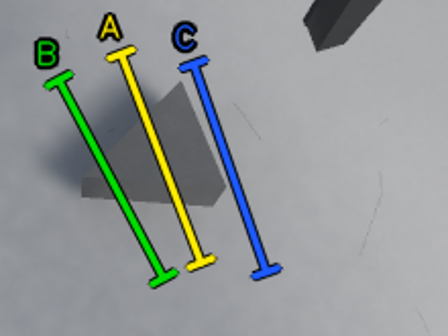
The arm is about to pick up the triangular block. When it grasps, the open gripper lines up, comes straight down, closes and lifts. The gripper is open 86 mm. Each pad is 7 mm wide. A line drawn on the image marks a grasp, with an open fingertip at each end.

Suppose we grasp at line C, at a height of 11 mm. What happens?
The fingers miss it, and close on air.
